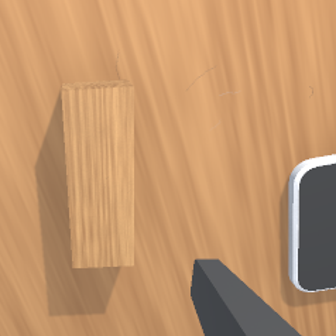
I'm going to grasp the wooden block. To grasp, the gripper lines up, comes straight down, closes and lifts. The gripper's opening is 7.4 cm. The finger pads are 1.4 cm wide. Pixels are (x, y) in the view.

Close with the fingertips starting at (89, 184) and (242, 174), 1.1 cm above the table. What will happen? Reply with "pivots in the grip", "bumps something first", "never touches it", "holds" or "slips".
bumps something first
